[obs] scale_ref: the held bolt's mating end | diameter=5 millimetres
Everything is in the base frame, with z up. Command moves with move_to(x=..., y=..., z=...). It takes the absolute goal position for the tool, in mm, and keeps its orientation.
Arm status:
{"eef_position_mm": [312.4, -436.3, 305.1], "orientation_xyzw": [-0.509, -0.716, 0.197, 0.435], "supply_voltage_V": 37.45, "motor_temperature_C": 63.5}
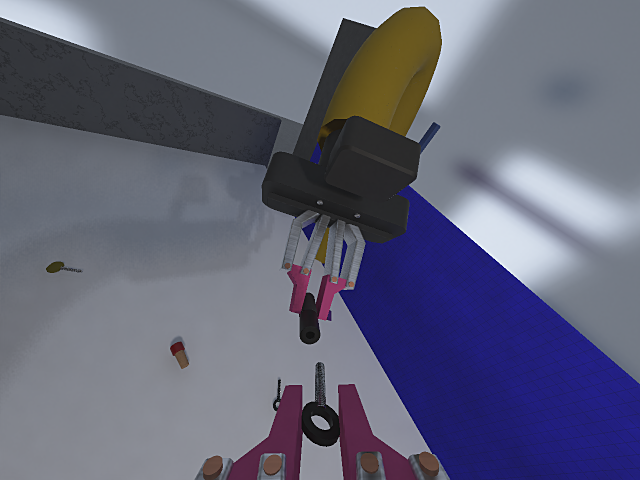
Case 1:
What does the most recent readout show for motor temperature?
63.5 C
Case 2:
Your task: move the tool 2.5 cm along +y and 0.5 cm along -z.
move_to(x=312.4, y=-411.3, z=300.1)
